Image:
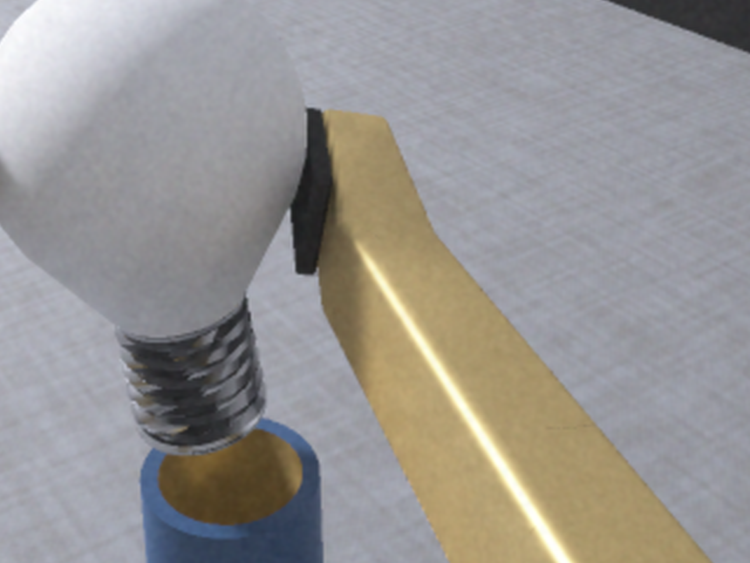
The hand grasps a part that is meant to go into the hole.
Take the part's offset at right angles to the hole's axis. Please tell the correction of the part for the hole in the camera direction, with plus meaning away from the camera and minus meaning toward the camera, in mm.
-1.7 mm

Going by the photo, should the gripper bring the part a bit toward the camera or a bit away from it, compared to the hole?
A bit toward the camera, 1.7 mm.

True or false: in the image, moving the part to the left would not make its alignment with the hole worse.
False

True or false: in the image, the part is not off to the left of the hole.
False

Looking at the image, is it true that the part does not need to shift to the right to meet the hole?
No

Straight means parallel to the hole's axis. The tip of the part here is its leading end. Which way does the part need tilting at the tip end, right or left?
Left

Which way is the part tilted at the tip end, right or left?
Right
